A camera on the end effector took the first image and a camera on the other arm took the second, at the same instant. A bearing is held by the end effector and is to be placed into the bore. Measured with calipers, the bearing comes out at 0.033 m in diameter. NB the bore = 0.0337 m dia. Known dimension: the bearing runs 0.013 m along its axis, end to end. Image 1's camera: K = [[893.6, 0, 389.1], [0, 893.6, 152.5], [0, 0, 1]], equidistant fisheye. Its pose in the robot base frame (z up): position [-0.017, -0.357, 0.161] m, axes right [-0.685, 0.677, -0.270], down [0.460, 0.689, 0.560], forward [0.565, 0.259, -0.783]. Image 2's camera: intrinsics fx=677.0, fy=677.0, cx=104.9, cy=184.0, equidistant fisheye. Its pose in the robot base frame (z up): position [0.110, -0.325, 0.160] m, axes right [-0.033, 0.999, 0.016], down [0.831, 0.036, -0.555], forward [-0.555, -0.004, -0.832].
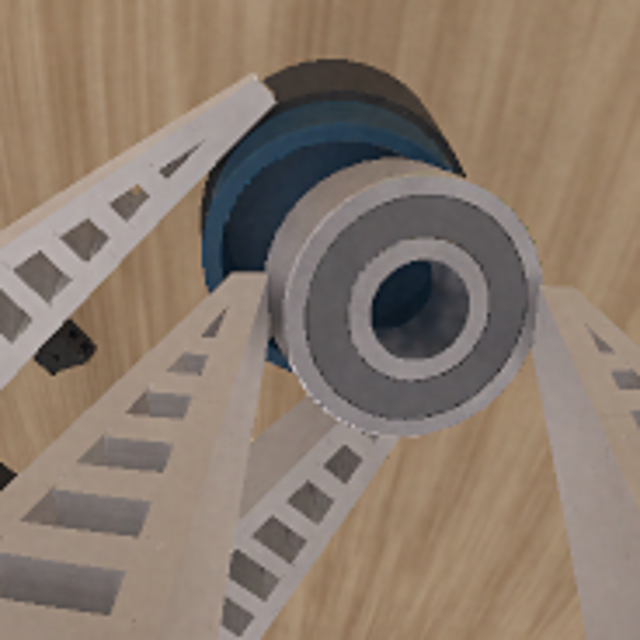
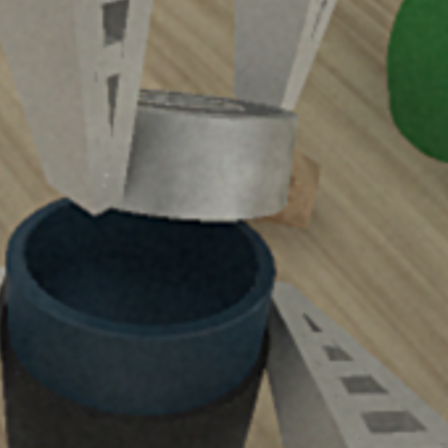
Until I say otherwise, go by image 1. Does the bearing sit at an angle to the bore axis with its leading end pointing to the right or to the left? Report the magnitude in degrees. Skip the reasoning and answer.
13° left
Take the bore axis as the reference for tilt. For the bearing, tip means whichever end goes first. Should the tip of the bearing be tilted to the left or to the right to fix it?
The tip should be tilted to the right.
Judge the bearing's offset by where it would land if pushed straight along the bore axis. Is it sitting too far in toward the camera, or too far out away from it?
Too far out away from it
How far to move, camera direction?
1.1 mm toward the camera.
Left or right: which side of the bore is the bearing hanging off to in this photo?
right
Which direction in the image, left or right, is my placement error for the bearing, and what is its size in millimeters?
Right, 5.4 mm
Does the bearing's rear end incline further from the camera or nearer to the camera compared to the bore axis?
Nearer
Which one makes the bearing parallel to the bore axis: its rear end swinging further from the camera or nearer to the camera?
Further
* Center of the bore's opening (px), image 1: (342, 259)
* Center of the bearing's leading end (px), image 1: (387, 283)
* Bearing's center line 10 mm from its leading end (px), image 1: (413, 304)
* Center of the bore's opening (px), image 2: (142, 249)
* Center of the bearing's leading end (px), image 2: (172, 187)
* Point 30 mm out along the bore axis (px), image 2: (158, 45)
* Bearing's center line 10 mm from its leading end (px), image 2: (179, 118)
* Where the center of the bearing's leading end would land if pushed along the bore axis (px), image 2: (167, 236)
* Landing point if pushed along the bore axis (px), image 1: (381, 259)
